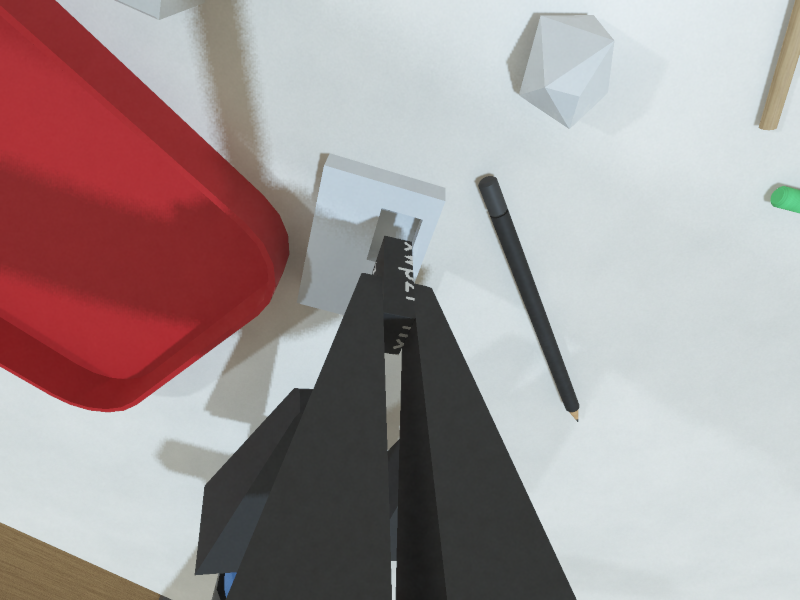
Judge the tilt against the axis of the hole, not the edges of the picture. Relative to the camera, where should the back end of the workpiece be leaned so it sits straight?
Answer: Toward the camera

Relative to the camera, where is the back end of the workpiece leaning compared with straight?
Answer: Away from the camera

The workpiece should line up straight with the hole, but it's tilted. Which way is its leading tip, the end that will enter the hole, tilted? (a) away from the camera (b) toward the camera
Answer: b

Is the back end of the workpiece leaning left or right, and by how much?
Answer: Right, 5.5°
